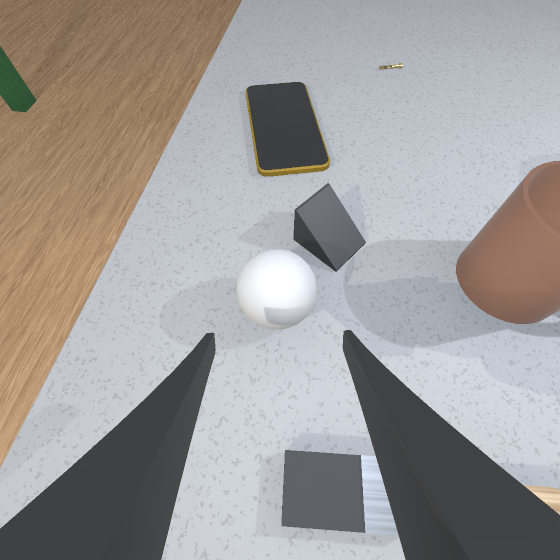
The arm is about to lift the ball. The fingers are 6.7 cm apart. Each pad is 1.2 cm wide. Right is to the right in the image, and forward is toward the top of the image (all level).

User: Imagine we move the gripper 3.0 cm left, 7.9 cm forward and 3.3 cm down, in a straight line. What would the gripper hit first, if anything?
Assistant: The ball

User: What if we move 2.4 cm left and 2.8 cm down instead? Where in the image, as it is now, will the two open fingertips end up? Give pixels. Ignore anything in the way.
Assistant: [183, 357] and [295, 355]

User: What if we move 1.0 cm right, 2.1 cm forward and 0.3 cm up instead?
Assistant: [235, 302] and [358, 300]

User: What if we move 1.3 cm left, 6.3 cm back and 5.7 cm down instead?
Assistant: [199, 478] and [314, 476]

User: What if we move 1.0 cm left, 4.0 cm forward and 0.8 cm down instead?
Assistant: [206, 283] and [317, 281]

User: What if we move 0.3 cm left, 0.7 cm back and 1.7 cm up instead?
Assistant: [199, 343] and [343, 340]

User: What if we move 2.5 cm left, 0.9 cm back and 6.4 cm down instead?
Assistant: [194, 386] and [292, 384]

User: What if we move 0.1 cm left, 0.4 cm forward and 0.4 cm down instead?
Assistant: [215, 336] and [339, 333]

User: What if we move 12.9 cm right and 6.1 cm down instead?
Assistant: [418, 371] and [516, 369]
